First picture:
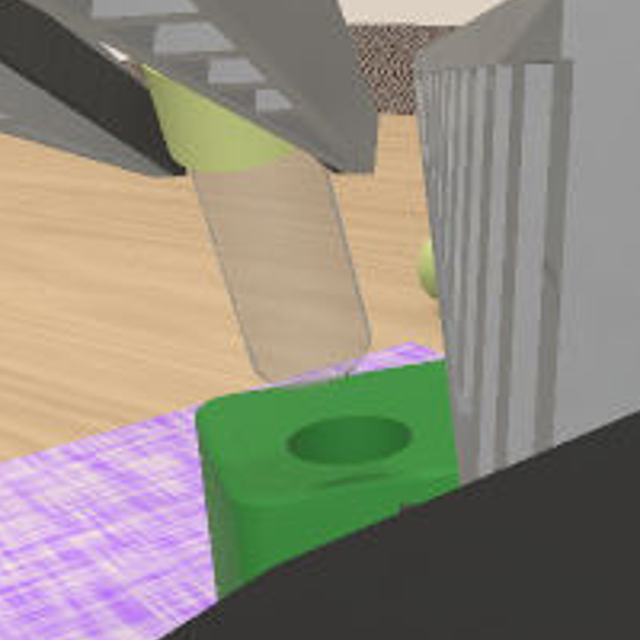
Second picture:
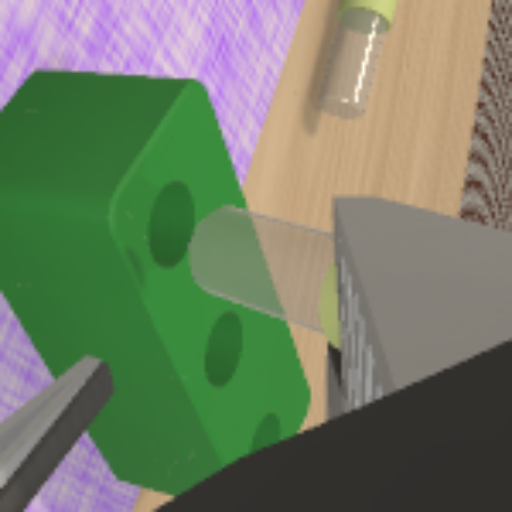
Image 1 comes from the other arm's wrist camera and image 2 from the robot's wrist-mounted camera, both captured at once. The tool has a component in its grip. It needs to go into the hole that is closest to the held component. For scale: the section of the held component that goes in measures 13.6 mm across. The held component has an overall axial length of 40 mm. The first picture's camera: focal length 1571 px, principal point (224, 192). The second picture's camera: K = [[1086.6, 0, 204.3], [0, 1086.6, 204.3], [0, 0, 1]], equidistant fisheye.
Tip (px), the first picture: (312, 352)
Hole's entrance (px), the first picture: (349, 439)
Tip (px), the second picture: (219, 249)
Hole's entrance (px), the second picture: (172, 224)
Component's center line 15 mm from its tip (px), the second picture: (288, 270)
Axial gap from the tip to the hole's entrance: 13.8 mm
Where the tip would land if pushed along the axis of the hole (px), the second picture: (143, 237)
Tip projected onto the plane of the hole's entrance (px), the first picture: (324, 469)
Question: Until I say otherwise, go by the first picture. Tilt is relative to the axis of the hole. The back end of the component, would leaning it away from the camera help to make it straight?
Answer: Yes
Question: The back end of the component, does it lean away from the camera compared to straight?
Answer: No
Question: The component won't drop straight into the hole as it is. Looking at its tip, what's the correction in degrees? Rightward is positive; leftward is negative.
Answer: -8°
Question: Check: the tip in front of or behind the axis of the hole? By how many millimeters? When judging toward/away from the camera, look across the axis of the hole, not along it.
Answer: In front, 8.1 mm
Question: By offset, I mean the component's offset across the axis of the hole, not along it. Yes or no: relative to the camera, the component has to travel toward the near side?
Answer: No
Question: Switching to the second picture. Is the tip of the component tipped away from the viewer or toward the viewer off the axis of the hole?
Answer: Away
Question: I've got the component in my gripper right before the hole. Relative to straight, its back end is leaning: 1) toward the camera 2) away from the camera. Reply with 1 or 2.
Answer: 1
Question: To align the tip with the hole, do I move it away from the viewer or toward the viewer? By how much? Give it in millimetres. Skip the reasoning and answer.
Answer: Away, 8.3 mm
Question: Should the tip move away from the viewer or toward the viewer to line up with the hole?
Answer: Away
